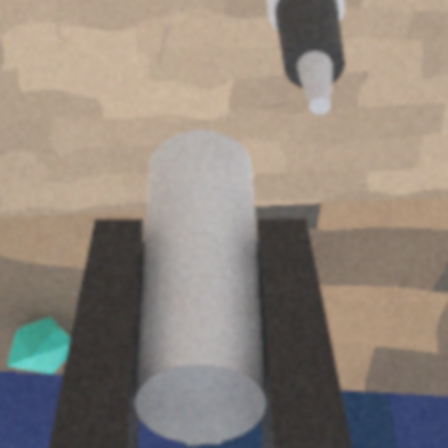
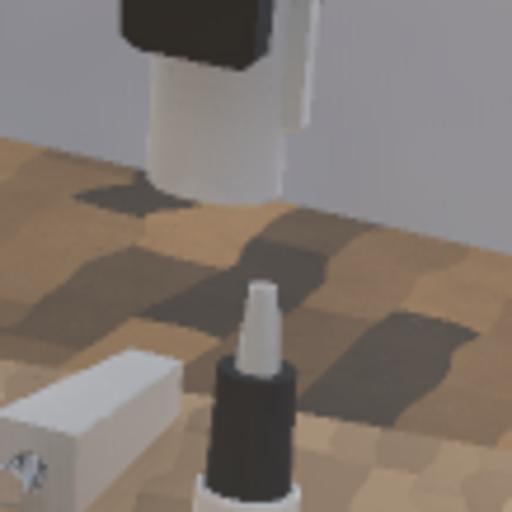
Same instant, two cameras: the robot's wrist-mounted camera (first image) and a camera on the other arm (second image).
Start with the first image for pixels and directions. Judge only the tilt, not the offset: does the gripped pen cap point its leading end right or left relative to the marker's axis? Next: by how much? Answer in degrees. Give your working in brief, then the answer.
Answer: Leading end at (200, 168)
30 mm back along its center line: (200, 327)
If it were straight, that would be at (200, 327)
The difference has a component of 0.0 px right
At about 7.84 px/mm, that's 0.0 / 7.84 = 0.0 mm
Its rear end leans asin(0.0 / 30) = 0° that way
Final answer: 0 degrees
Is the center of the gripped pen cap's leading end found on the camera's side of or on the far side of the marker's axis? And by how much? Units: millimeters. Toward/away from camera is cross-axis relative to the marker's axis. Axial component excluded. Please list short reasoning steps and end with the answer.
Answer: The first image: leading end at (200, 168), marker at (320, 105)
The second image: leading end at (214, 186), marker at (264, 286)
Let g be the gap along the axis, d the offset away from the first image's camera, and s the offset to the right in the first image
s ≈ -19.4 mm
In the first image it looks 6.8 mm out along the axis: 0.63 g + 0.77 d + 0.07 s = 6.8
In the second image it looks 10.6 mm out along the axis: 0.95 g - 0.05 d + 0.31 s = 10.6
Solving: g = 17.3 mm, d = -3.6 mm
Final answer: camera's side, 3.6 mm
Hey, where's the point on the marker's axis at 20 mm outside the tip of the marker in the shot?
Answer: (332, 190)
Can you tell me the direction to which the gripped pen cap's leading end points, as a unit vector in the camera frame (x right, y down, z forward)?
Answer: [0.00, -0.61, 0.79]
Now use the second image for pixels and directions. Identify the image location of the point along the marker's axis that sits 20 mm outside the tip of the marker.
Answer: (276, 131)
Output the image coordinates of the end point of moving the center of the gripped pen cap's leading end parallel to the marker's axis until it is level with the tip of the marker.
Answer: (205, 328)
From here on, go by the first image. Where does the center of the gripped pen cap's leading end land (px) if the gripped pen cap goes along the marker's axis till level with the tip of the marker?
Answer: (200, 97)
